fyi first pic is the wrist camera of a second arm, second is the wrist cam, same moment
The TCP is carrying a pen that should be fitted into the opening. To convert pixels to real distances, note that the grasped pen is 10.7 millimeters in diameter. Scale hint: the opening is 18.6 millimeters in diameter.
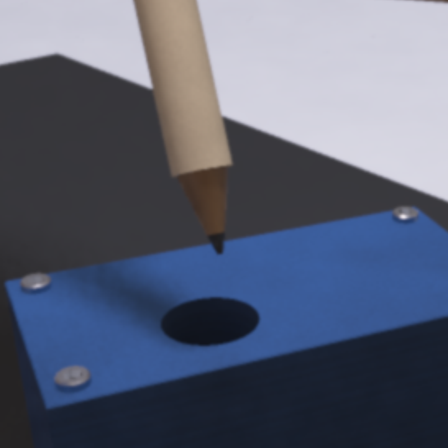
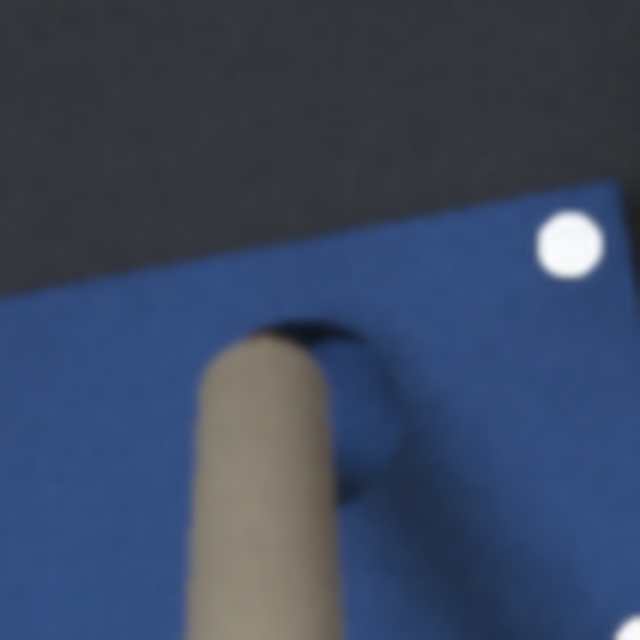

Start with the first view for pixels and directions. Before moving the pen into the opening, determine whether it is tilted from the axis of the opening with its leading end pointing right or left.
Right

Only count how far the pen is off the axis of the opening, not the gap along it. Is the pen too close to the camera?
Yes.

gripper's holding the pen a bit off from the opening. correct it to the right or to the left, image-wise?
to the left

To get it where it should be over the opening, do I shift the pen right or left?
left

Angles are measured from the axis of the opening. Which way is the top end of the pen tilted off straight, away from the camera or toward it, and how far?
Away from the camera, 25 degrees

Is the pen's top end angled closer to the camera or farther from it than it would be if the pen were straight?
It's angled farther from the camera.
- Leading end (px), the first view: (220,254)
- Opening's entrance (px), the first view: (210,320)
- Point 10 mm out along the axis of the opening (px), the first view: (207,273)
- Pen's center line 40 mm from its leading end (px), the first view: (171,27)
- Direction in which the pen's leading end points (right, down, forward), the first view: [0.20, 0.98, 0.07]
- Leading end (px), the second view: (263,330)
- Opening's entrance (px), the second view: (304,416)
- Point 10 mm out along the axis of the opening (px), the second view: (293,414)
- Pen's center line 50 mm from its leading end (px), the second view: (264,607)
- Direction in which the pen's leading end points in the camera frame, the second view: [-0.05, -0.39, 0.92]
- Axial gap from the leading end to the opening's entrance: 1.7 cm
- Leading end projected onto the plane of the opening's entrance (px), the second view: (284,339)
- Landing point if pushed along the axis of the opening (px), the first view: (225,338)

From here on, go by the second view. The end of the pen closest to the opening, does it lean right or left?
It leans left.

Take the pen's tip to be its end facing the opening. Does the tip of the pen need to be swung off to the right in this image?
Yes.

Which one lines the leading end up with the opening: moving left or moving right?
Right

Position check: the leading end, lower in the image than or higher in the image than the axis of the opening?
Higher

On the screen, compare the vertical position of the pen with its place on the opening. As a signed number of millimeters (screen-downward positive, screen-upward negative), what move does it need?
+7 mm
